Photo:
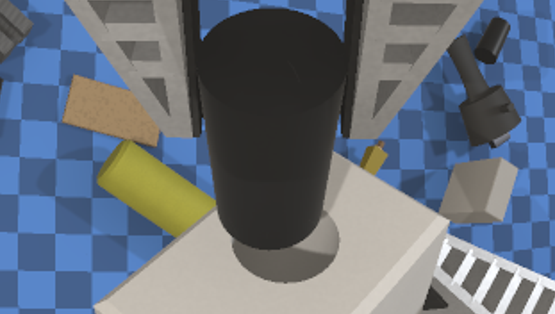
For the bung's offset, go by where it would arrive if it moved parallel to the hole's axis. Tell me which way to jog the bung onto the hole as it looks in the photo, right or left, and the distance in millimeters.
Right, 2.4 millimeters

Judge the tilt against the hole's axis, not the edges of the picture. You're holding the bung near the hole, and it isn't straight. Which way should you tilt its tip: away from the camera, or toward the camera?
toward

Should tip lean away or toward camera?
toward
